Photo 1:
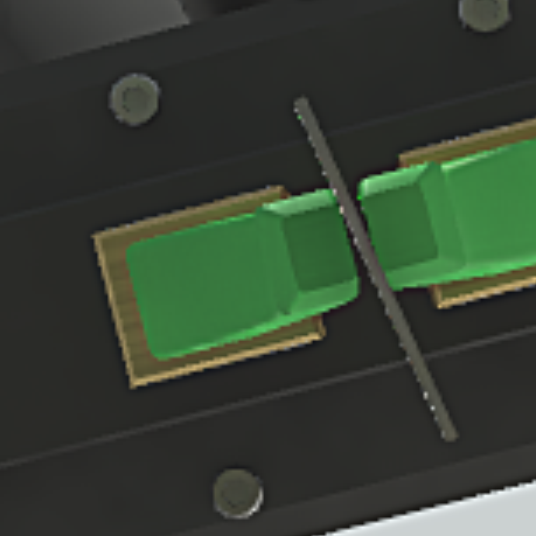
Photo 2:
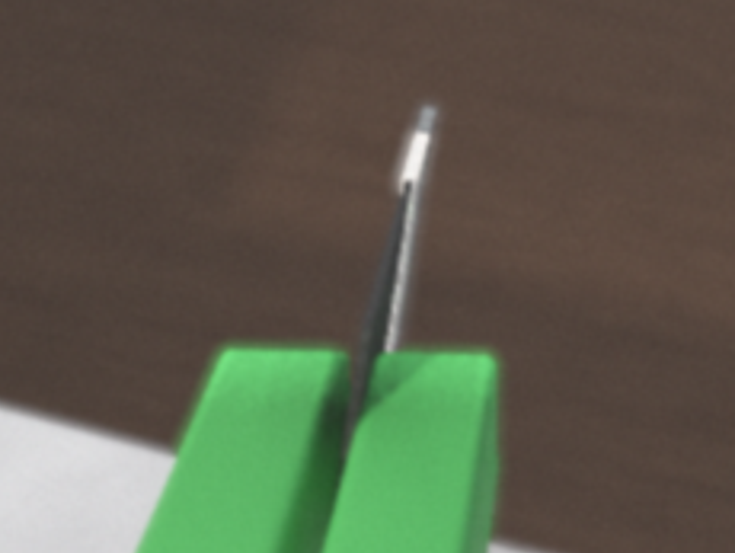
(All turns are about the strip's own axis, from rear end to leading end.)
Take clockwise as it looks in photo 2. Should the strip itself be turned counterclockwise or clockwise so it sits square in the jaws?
counterclockwise
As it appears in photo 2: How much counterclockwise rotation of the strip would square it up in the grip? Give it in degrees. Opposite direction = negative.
+10
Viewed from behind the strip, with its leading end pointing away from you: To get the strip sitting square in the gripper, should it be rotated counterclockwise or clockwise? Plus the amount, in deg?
10° counterclockwise
